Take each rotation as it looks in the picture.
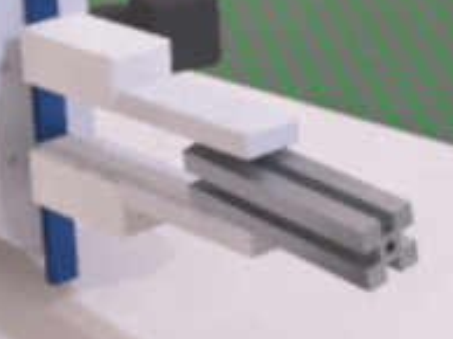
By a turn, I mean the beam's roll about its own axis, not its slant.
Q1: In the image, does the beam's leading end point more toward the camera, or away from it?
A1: toward
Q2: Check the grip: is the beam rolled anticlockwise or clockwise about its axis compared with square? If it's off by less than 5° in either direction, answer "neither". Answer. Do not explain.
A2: anticlockwise
